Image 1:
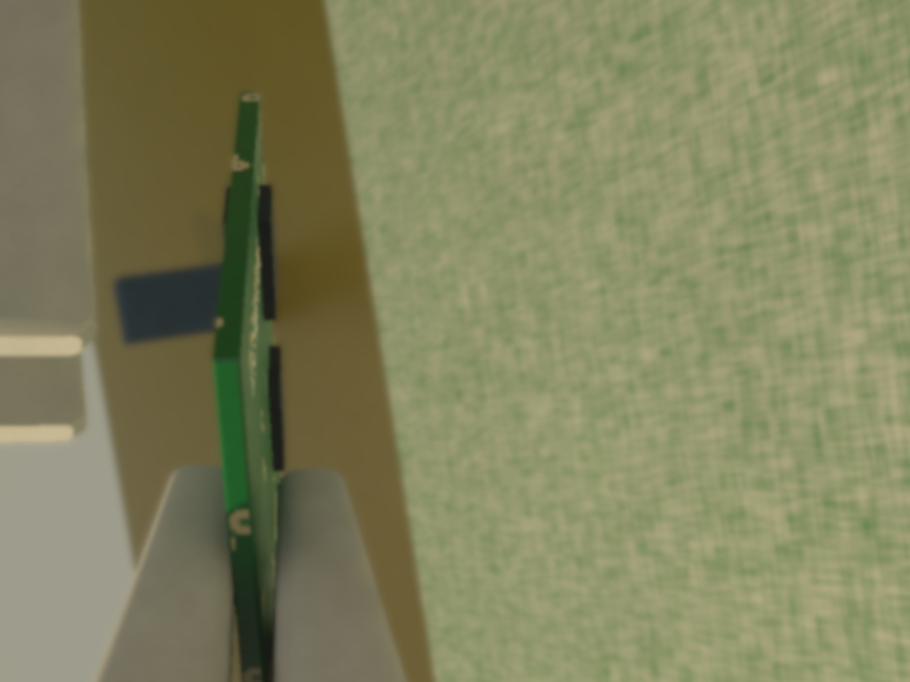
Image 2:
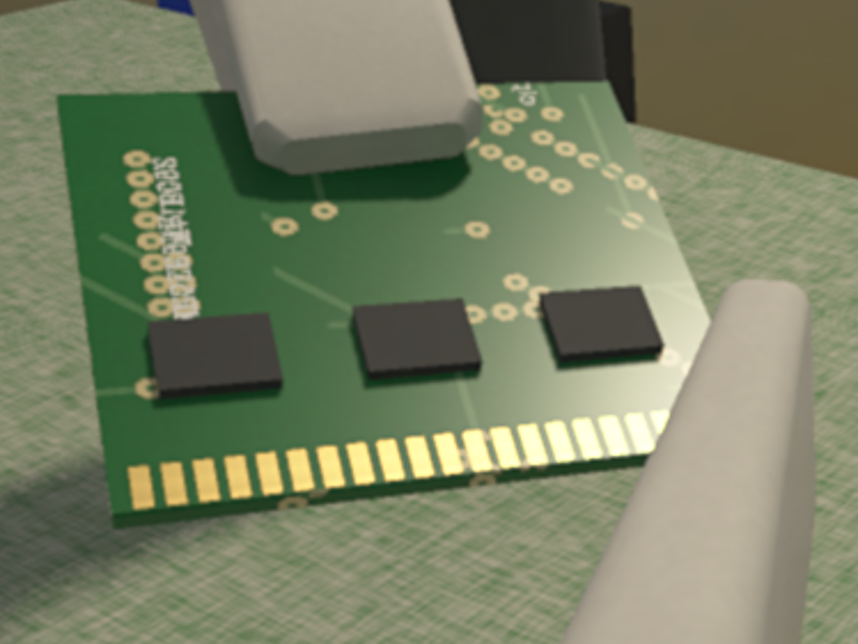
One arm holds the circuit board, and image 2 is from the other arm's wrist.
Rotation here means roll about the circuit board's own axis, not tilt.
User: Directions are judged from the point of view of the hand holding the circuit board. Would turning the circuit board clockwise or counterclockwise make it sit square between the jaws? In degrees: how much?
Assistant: 5° clockwise

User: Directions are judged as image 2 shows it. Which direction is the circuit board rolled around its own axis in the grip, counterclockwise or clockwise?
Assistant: clockwise

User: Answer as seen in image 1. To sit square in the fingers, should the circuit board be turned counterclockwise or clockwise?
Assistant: clockwise

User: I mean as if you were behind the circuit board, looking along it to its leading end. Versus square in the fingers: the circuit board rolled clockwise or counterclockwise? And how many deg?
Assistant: 5° counterclockwise
